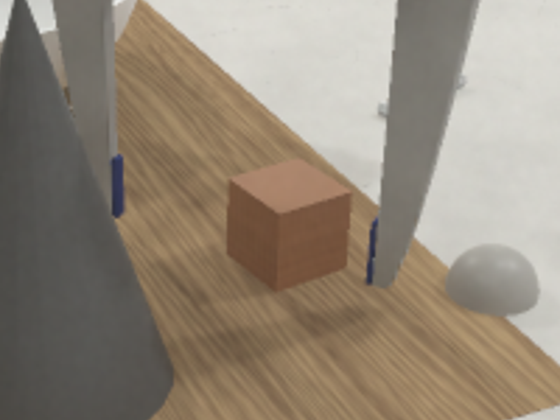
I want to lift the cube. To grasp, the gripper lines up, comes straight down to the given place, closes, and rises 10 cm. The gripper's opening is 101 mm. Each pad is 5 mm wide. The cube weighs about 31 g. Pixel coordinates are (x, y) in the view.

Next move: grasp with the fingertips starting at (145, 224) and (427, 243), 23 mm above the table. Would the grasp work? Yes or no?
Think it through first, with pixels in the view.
Way in: clear.
The fingers overlap it by 10 mm from their tips.
They only catch its edge, so the first finger pushes it aside.
Answer: No
